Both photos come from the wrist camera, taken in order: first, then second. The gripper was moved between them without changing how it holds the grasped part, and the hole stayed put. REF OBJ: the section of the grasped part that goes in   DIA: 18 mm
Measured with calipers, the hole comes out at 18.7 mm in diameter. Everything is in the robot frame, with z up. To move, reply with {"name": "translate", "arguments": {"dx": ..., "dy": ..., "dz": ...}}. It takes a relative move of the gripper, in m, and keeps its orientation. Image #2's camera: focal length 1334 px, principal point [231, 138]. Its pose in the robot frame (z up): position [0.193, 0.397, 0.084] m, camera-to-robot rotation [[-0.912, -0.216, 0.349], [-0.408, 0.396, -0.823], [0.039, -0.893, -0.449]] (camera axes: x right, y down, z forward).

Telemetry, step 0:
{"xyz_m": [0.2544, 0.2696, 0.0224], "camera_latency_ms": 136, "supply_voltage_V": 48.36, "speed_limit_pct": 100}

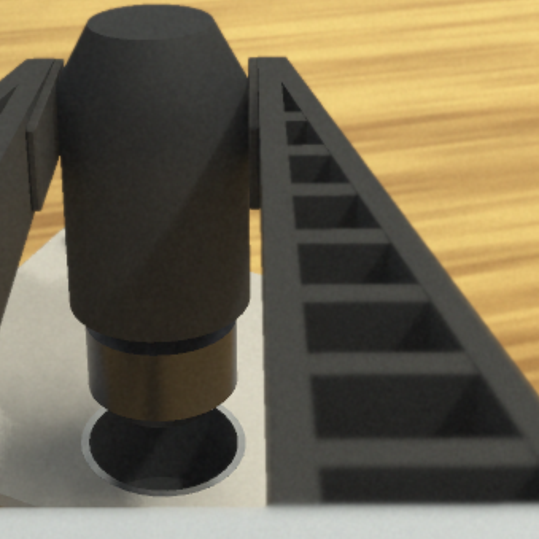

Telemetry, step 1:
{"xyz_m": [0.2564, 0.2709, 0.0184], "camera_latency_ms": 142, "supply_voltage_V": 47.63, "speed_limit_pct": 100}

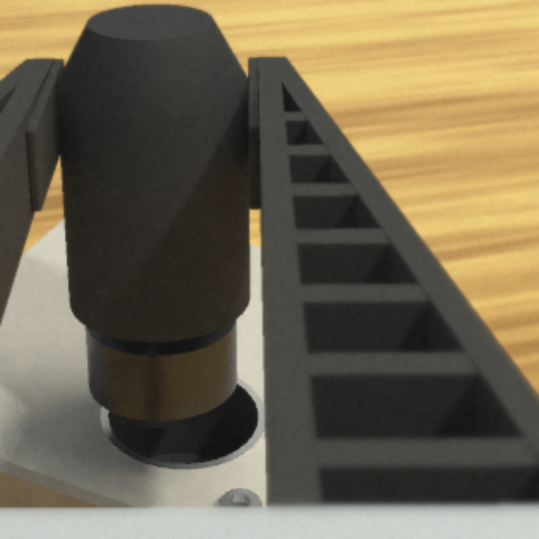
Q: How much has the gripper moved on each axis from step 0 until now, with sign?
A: [0.0020, 0.0013, -0.0040]
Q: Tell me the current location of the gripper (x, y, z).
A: [0.2564, 0.2709, 0.0184]
